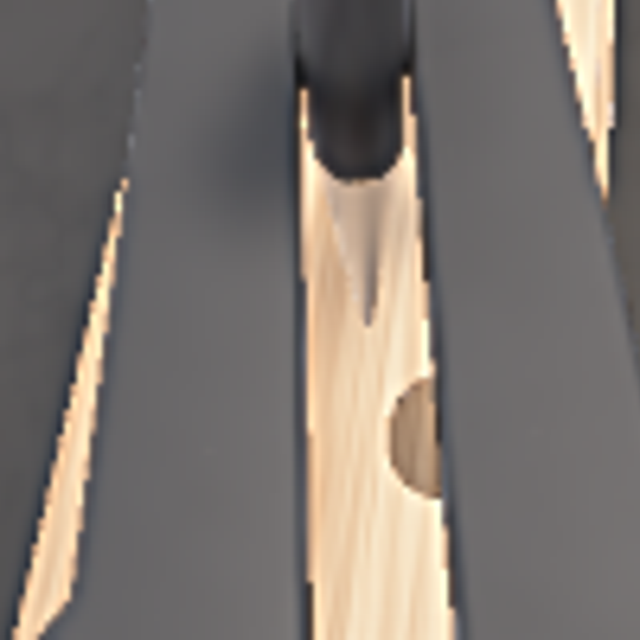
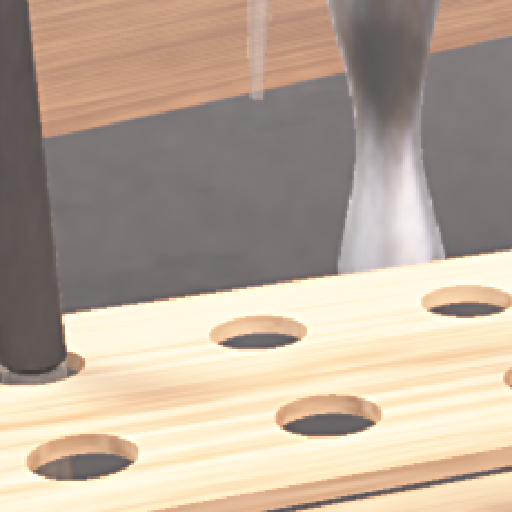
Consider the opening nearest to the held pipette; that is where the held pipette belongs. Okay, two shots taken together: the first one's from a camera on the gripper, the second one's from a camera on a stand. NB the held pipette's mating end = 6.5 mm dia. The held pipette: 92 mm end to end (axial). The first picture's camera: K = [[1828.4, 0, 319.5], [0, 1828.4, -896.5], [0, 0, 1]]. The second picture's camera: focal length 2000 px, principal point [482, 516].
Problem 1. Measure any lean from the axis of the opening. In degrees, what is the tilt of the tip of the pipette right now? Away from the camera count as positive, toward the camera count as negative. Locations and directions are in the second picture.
-8.9°

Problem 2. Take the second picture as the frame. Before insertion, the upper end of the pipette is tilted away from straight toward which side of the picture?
Right

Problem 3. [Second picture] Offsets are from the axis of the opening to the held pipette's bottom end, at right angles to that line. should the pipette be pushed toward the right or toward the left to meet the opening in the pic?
toward the left

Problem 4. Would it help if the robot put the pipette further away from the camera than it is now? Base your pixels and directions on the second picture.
Yes

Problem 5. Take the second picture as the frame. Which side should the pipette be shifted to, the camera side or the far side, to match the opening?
The far side, 4 mm.
